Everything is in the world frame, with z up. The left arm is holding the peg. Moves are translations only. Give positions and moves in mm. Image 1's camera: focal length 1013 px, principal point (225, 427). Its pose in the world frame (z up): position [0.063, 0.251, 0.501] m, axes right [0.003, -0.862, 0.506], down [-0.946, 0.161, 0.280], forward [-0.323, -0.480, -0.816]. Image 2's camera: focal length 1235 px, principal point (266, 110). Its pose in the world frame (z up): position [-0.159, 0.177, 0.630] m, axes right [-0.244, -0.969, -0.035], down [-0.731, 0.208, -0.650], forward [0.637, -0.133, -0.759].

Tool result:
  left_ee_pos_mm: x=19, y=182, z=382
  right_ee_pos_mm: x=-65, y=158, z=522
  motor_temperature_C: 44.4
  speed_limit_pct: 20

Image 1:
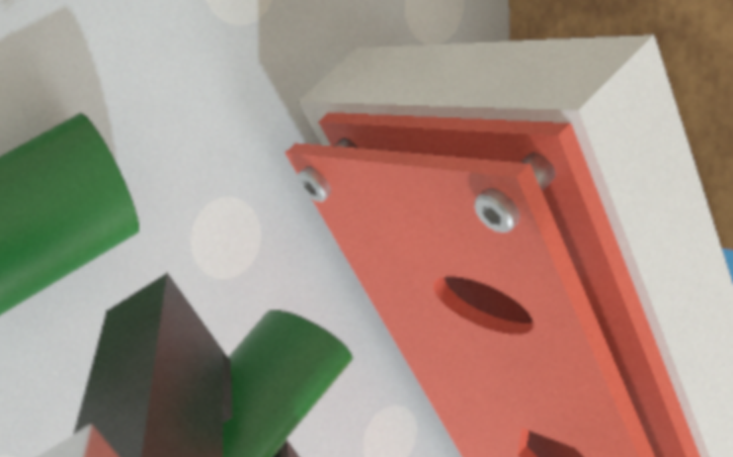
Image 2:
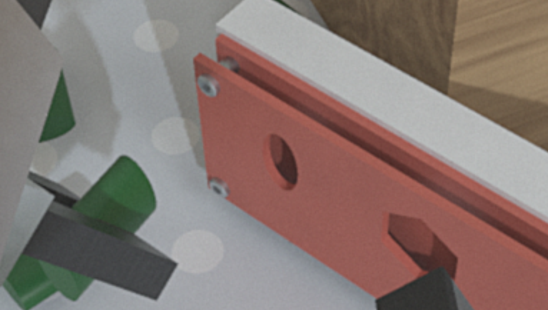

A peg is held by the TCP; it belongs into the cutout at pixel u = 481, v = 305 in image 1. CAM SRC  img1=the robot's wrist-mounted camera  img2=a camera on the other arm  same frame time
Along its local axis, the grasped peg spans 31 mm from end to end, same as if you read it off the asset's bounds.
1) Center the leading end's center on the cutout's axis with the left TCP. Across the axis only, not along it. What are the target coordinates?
x=2, y=169, z=378
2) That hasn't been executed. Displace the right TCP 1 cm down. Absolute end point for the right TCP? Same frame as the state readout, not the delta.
x=-65, y=158, z=512
